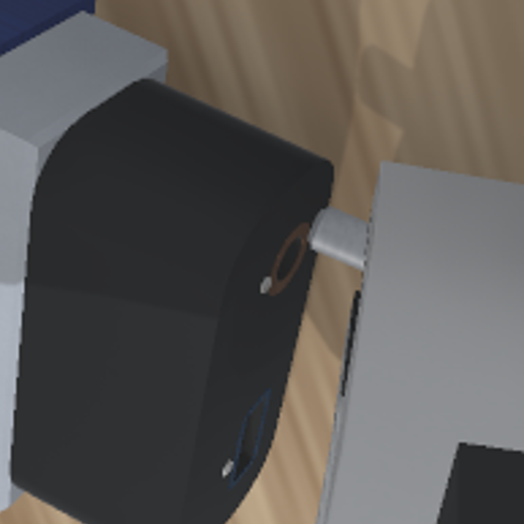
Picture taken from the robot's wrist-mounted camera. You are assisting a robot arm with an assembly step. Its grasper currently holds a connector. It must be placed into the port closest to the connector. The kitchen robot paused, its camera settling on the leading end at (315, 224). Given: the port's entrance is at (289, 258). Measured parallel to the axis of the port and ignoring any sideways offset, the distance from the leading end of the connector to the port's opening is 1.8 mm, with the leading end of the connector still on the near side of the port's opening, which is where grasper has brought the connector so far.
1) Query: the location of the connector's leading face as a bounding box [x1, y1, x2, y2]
[308, 210, 322, 239]
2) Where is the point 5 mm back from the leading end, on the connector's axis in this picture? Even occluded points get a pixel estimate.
(353, 241)
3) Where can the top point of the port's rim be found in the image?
(300, 236)
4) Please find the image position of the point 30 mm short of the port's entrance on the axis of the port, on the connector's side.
(512, 367)
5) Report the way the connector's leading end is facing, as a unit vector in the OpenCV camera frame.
[-0.92, -0.39, 0.06]
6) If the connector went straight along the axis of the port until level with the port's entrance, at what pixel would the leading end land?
(301, 218)
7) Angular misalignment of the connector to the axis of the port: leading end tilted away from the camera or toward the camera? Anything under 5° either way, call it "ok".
Toward
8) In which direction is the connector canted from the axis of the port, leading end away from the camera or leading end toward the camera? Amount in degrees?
Toward, 8°
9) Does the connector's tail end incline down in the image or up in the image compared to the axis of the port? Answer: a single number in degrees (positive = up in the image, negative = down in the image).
2
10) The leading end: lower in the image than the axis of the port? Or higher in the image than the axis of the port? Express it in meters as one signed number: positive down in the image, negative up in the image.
-0.0050
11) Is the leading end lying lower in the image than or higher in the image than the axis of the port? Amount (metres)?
Higher, 0.0050 m
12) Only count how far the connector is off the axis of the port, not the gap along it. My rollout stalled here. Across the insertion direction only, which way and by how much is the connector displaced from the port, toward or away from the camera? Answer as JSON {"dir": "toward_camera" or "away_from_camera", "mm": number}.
{"dir": "toward_camera", "mm": 2.7}
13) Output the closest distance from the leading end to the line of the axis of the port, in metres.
0.0057 m
